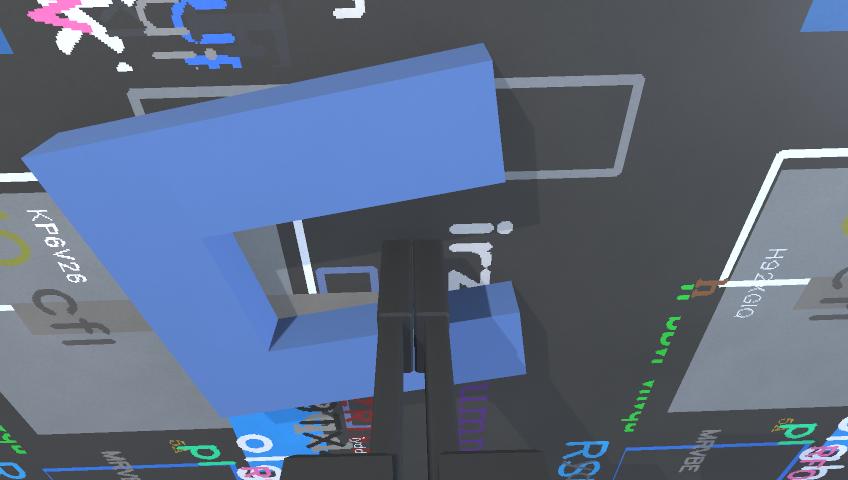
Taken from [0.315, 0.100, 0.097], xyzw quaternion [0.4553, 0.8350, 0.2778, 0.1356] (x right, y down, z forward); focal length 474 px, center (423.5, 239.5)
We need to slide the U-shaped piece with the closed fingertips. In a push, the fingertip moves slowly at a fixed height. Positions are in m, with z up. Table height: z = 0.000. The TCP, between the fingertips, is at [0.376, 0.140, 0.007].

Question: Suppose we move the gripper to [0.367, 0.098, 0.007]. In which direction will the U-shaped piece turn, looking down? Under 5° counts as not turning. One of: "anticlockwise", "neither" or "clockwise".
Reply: anticlockwise

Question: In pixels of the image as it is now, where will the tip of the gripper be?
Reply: [262, 152]

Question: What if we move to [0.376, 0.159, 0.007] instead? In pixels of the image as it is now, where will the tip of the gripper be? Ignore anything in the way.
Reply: [474, 297]

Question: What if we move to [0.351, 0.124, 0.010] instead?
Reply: [413, 159]

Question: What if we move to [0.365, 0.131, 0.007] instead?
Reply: [405, 218]
